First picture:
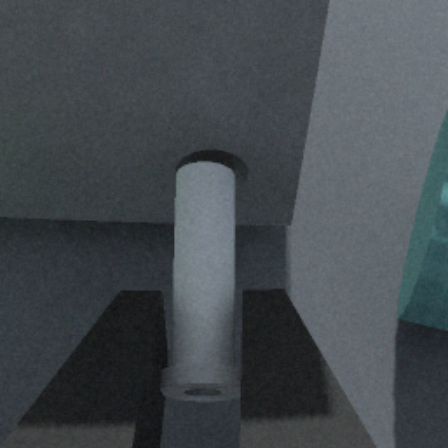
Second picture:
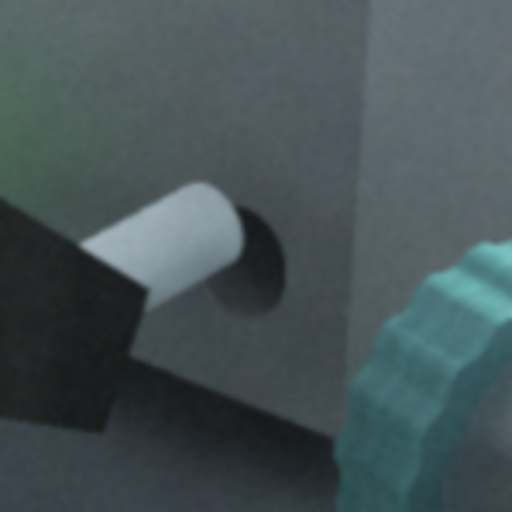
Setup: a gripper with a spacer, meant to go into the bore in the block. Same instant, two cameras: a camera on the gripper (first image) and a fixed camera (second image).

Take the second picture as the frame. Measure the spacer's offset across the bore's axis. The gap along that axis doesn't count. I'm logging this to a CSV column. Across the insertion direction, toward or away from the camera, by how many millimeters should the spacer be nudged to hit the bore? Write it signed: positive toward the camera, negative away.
-1.0
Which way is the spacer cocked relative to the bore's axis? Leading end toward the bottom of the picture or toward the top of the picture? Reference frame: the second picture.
Up
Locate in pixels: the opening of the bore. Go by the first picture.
(211, 172)
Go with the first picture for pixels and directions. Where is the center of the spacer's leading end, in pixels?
(205, 175)
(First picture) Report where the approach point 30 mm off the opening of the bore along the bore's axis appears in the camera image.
(209, 409)
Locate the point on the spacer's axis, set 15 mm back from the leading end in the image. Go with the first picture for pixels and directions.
(203, 300)
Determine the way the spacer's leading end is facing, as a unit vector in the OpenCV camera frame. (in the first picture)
[-0.02, -0.86, 0.51]
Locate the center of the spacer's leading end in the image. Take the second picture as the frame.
(209, 224)
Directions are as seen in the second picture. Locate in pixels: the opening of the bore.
(242, 262)
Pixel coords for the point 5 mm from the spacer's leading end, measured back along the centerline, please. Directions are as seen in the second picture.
(163, 249)
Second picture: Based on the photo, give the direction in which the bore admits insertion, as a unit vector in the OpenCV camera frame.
[0.75, -0.22, 0.63]
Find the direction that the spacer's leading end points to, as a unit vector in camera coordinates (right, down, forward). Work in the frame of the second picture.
[0.73, -0.38, 0.56]
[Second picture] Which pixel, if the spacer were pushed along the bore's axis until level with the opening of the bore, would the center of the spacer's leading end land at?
(237, 215)
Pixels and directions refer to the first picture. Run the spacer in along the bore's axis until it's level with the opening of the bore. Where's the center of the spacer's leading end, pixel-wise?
(205, 154)
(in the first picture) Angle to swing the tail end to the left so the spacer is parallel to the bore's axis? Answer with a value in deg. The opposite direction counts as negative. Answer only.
0.2
